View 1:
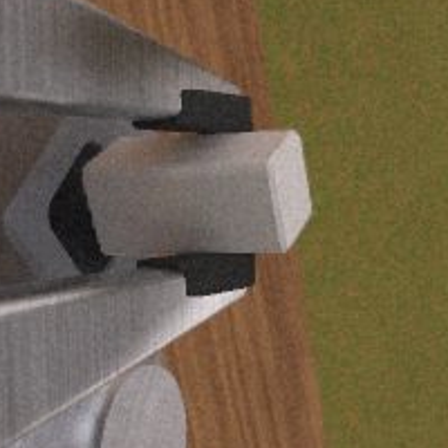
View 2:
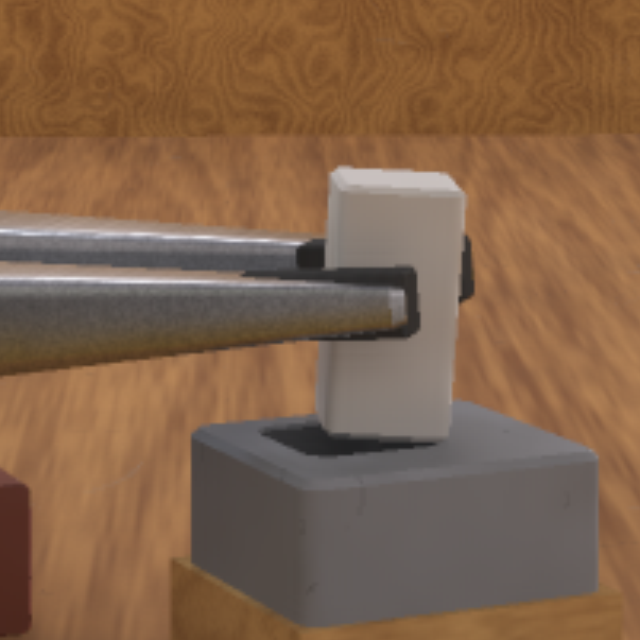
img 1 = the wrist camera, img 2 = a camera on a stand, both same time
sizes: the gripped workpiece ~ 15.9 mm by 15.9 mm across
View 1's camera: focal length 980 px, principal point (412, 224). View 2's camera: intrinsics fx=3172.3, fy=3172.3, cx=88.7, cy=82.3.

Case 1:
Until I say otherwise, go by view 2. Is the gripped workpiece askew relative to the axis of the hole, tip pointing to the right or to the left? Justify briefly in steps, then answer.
Tip at (380, 427)
30 mm back along its center line: (396, 195)
If it were straight, that would be at (380, 193)
The difference has a component of 16.4 px to the right
At about 7.95 px/mm, that's 16.4 / 7.95 = 2.1 mm
Its tail end leans asin(2.1 / 30) = 4° that way, so its tip points to the left
So: left
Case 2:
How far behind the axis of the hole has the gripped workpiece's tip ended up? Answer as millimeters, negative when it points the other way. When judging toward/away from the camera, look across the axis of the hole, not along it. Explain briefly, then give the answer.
View 2: tip at (380, 427), hole at (347, 436)
View 1: tip at (109, 195), hole at (94, 213)
Let g be the gap along the axis, d the offset away from view 2's camera, and s the offset to the right in view 2
s ≈ 4.2 mm
In view 2 it looks 1.2 mm out along the axis: 0.98 g + 0.22 d = 1.2
In view 1 it looks -3.1 mm across the axis (down is positive): -0.95 d - 0.32 s = -3.1
Solving: g = 0.8 mm, d = 1.8 mm
So: 1.8
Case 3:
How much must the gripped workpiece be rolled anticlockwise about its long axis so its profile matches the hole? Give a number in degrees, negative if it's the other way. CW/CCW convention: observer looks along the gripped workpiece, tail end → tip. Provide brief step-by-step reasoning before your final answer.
Across its tip, its midline runs from (324, 424) to (435, 430)
Matched to the hole, that would run from (330, 429) to (429, 425)
So it's rolled about 21° clockwise
So: 21
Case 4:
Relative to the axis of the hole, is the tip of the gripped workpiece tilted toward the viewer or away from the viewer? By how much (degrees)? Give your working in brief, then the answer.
If it were straight, the gripped workpiece would be seen about 78° from end-on
It's seen about 77° from end-on
Its tail end leans 78 - 77 = 1° toward the viewer, so its tip points away from the viewer
So: away, 1°
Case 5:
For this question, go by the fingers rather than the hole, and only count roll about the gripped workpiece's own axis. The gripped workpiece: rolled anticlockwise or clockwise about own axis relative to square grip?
anticlockwise
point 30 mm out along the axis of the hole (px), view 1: (263, 211)
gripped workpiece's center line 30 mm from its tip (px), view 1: (281, 190)
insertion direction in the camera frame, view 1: [-0.96, 0.01, 0.27]
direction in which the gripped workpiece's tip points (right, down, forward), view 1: [-0.98, 0.02, 0.21]
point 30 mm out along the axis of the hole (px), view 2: (347, 202)
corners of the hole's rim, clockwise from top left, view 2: (252, 428), (378, 416), (444, 444), (315, 457)
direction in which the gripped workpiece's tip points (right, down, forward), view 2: [-0.06, 0.99, 0.13]
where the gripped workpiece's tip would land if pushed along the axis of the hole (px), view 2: (380, 433)
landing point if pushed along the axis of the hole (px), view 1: (105, 195)
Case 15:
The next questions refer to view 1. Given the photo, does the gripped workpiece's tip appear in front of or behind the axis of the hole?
behind
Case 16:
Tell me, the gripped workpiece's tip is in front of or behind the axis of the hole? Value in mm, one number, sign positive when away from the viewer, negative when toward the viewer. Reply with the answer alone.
3.4
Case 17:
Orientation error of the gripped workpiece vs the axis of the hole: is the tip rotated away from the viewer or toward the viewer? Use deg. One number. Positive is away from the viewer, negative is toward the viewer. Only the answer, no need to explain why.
-4
